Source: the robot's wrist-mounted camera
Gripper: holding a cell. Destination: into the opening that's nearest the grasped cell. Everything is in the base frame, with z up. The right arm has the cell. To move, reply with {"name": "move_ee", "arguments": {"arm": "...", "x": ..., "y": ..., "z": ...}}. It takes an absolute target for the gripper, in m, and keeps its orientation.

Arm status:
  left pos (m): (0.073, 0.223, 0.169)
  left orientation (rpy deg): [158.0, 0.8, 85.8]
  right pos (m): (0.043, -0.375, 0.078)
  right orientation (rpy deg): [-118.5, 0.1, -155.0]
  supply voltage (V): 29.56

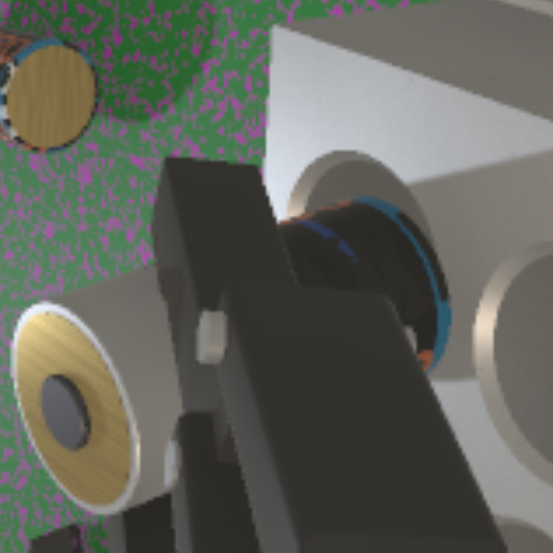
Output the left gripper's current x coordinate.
0.073
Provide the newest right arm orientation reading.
[-118.5, 0.1, -155.0]
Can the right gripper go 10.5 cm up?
{"name": "move_ee", "arguments": {"arm": "right", "x": 0.043, "y": -0.375, "z": 0.183}}
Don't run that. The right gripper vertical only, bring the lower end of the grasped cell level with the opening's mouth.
{"name": "move_ee", "arguments": {"arm": "right", "x": 0.043, "y": -0.375, "z": 0.077}}
